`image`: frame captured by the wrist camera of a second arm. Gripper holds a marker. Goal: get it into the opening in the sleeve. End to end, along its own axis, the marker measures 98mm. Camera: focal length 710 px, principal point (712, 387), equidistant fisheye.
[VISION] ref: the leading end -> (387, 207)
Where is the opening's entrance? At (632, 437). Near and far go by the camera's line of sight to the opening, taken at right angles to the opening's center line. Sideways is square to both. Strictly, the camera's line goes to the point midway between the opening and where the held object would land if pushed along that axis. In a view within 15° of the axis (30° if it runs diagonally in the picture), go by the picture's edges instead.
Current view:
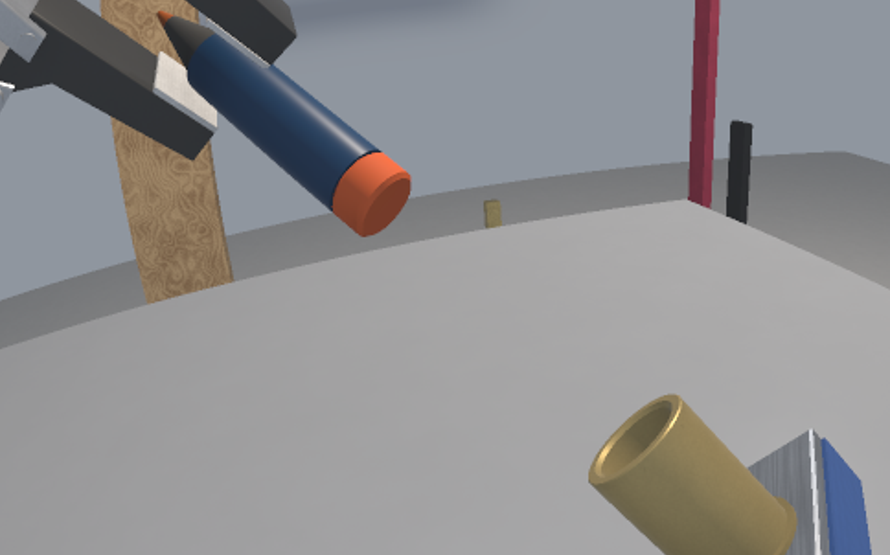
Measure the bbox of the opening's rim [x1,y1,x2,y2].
[598, 404, 668, 473]

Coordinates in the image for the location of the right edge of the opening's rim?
(666, 404)

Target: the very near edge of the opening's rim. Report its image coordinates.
(644, 448)

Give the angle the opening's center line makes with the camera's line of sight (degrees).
72°

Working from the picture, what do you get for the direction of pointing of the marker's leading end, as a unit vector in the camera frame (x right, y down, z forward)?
[0.78, 0.62, 0.10]

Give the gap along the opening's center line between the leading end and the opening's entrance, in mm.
79.3 mm

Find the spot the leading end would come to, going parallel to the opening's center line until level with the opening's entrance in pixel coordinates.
(627, 460)

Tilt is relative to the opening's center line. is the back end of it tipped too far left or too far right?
left

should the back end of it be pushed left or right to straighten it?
right

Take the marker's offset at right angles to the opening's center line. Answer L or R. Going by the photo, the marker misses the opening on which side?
L

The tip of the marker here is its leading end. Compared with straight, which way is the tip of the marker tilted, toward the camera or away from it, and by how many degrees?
Toward the camera, 15°

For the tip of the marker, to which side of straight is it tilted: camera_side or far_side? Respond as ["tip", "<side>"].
["tip", "camera_side"]

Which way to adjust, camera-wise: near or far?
Far.
